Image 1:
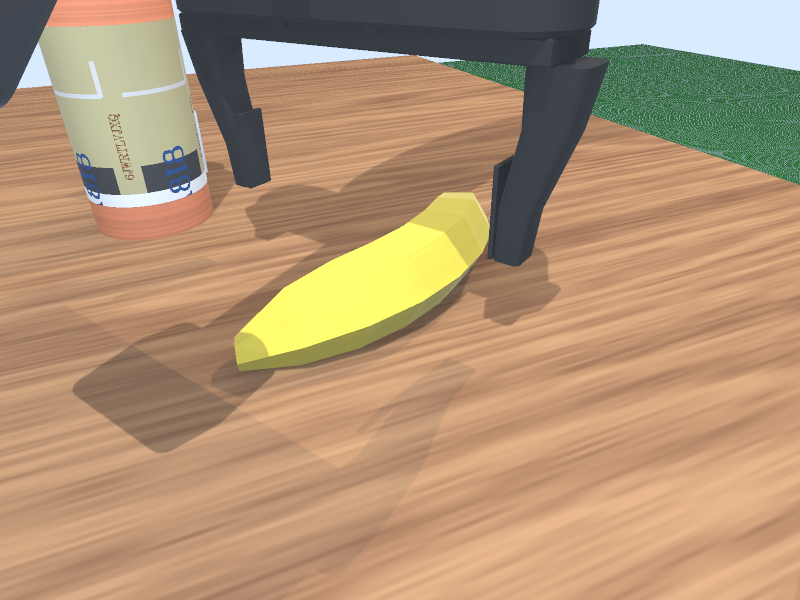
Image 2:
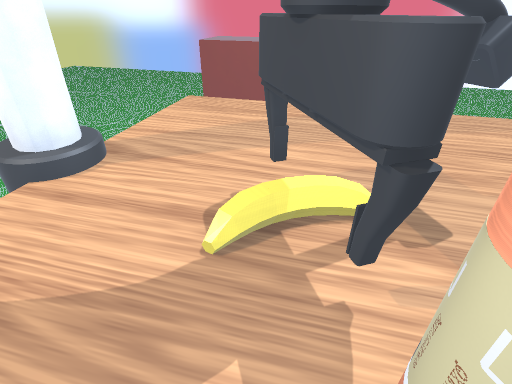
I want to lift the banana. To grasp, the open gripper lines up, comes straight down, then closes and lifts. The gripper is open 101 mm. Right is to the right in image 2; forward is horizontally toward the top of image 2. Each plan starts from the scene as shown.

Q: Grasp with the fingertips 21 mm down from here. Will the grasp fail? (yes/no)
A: no

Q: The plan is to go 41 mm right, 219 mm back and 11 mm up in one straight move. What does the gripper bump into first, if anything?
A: The bottle

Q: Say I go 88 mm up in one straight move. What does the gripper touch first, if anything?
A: Nothing

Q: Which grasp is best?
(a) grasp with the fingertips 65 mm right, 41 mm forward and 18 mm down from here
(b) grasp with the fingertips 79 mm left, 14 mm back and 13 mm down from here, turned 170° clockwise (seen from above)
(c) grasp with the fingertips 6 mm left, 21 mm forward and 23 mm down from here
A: (c)

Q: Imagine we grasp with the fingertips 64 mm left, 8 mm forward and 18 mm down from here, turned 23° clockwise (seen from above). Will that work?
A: No.

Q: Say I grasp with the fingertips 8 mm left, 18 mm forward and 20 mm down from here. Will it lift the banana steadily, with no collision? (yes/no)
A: yes
